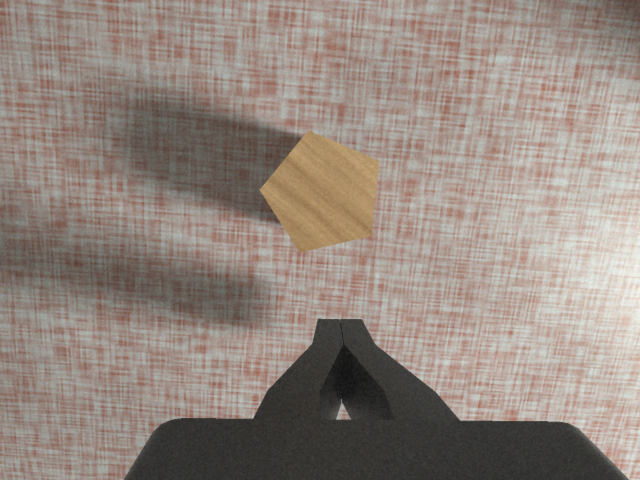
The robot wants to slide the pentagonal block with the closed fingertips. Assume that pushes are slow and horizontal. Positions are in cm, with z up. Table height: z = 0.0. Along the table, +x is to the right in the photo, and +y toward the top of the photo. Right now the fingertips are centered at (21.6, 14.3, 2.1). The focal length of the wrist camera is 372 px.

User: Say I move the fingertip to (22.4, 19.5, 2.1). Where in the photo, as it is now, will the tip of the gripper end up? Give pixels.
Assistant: (361, 214)

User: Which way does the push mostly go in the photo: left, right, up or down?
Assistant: up

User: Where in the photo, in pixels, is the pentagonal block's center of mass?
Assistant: (322, 191)

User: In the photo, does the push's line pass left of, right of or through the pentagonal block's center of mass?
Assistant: Right of it

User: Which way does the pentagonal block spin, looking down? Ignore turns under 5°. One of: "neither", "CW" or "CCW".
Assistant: CCW
